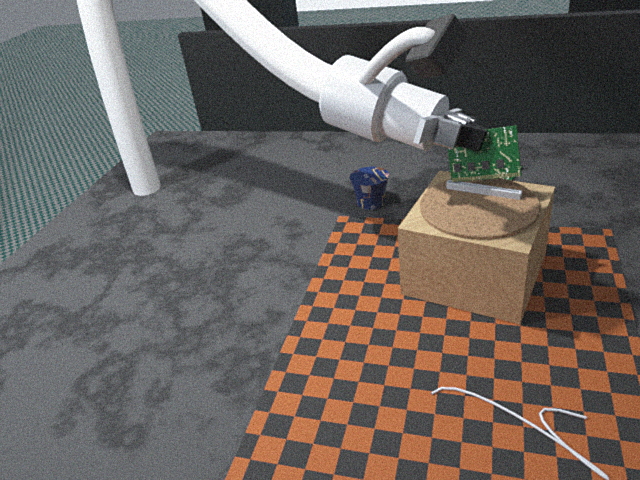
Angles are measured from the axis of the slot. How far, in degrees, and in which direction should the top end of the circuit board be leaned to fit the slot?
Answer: 9° to the right

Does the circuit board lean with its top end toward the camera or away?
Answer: away

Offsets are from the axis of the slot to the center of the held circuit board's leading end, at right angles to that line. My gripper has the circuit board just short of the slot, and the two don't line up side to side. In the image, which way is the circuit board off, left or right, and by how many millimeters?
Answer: Right, 2 mm
